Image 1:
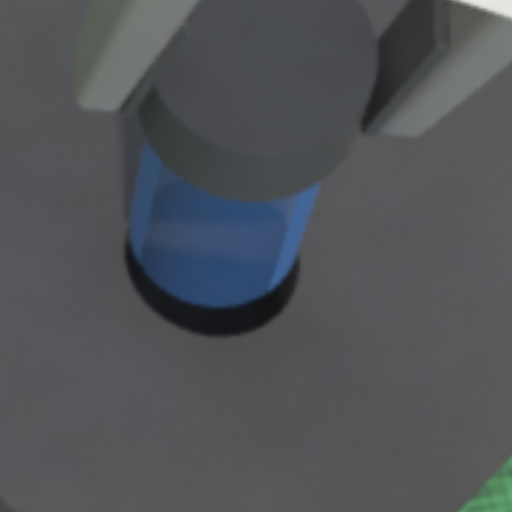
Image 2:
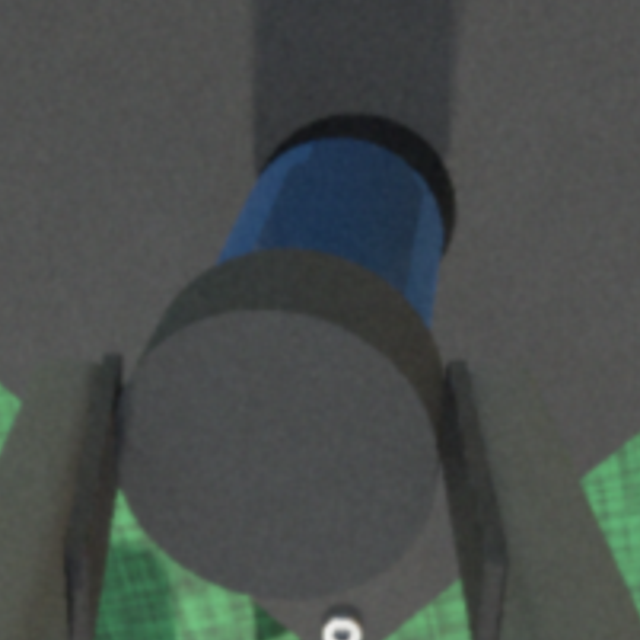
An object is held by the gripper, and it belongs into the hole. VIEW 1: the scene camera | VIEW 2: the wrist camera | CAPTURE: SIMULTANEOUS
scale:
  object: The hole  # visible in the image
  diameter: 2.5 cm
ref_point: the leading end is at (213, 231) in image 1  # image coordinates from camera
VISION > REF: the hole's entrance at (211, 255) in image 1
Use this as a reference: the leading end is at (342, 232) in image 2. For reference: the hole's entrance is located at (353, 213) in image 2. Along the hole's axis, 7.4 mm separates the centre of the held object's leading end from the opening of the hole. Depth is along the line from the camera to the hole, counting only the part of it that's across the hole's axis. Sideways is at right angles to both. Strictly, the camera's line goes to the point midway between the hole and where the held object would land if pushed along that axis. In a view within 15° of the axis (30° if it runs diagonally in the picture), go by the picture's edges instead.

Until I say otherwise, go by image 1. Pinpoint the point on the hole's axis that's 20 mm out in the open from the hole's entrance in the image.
(244, 192)
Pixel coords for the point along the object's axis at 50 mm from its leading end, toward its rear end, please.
(258, 67)
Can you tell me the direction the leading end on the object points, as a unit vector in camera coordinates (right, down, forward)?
[0.08, 0.39, 0.92]
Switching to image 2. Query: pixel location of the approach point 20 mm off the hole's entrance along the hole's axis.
(355, 271)
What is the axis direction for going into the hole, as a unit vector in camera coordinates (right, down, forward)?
[0.06, -0.39, 0.92]
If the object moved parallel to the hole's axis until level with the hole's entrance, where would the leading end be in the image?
(342, 212)
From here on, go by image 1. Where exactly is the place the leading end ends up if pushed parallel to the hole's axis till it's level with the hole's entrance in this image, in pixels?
(201, 254)
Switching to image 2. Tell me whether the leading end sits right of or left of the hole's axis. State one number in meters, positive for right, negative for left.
-0.0014
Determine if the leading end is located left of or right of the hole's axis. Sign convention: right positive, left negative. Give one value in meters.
-0.0014
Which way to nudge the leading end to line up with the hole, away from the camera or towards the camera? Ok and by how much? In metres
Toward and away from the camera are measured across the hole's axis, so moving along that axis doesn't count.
Away, 0.0002 m
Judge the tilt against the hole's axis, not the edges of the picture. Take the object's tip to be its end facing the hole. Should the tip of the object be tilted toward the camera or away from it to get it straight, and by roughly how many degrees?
Away from the camera, 1.7°
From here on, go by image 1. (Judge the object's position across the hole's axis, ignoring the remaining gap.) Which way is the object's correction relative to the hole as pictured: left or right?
Right
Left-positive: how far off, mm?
1.3 mm
